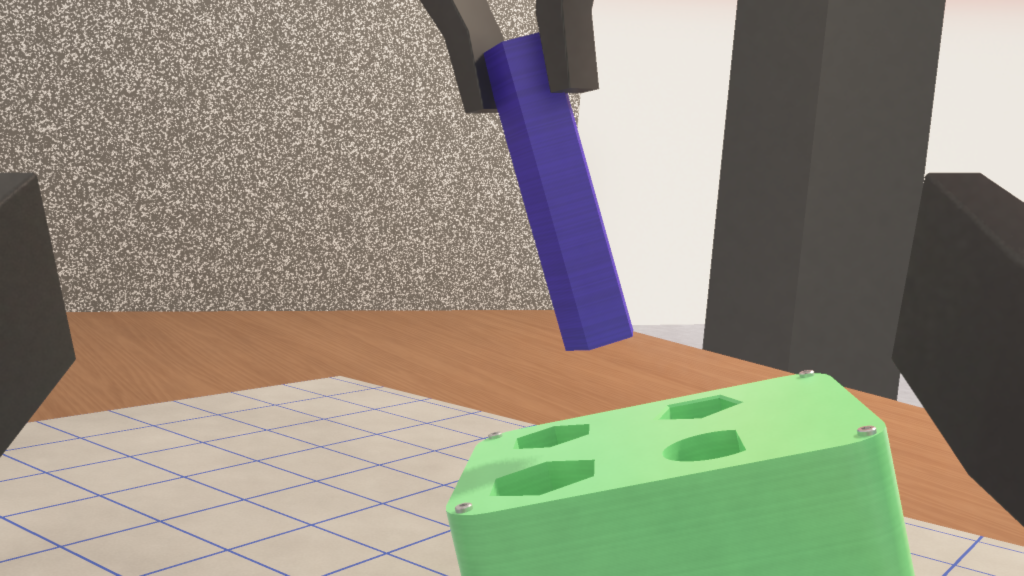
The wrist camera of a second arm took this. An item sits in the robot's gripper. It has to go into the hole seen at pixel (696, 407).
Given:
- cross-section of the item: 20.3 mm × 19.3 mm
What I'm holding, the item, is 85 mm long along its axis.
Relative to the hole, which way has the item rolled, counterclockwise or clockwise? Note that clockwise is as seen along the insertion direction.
Clockwise
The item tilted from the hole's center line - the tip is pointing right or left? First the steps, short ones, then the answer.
Tip at x=602, y=341
50 mm back along its center line: x=553, y=166
If it were straight, that would be at x=564, y=163
The difference has a component of 11.0 px left
At about 3.67 px/mm, that's 11.0 / 3.67 = 3.0 mm
Its tail end leans asin(3.0 / 50) = 3° that way, so its tip points right
Final answer: Right
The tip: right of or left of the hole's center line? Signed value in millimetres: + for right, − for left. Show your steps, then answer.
Tip at x=602, y=341, hole at x=696, y=407
Gap along the axis ≈ 25.3 mm
Pushed straight in, it lands at x=621, y=428
Its miss has a component of 78.0 px left
Scale that way ≈ 3.58 px/mm
Offset = 78.0 / 3.58 = 21.8 mm
Final answer: -21.8
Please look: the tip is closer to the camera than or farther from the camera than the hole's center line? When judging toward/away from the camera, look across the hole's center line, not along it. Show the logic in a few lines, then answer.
Tip at x=602, y=341, hole at x=696, y=407
Gap along the axis ≈ 25.3 mm
Pushed straight in, it lands at x=621, y=428
Its miss has a component of 6.3 px closer to the camera
Scale that way ≈ 0.82 px/mm
Offset = 6.3 / 0.82 = 7.7 mm
Final answer: Closer
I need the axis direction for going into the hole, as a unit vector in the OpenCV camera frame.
[0.22, 0.97, 0.08]
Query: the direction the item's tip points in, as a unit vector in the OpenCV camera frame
[0.27, 0.96, 0.08]
